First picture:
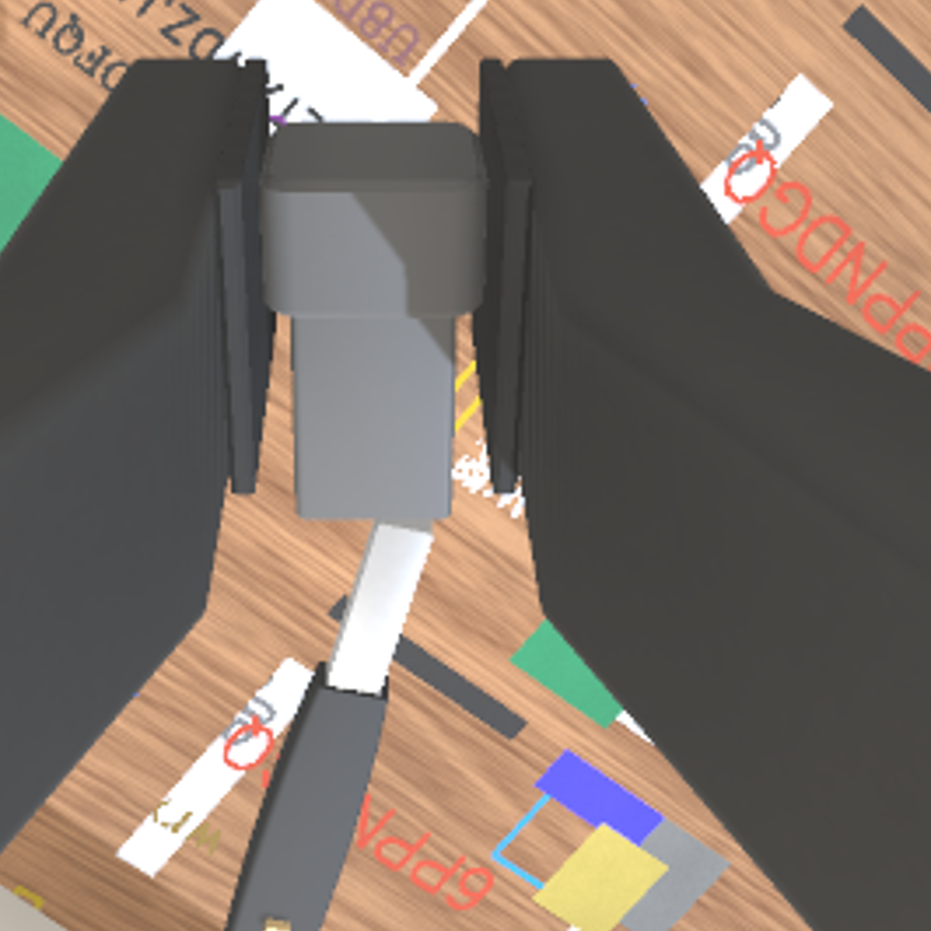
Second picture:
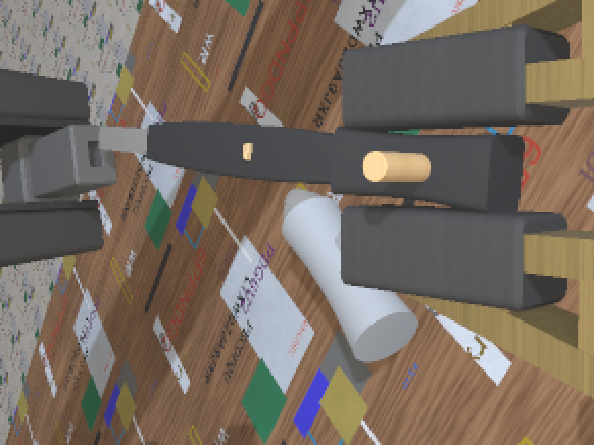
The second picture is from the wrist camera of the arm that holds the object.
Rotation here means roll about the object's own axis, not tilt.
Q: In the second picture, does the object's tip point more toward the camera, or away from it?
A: Away
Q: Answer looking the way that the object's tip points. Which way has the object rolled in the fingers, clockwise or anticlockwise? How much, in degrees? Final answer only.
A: 1 degree clockwise
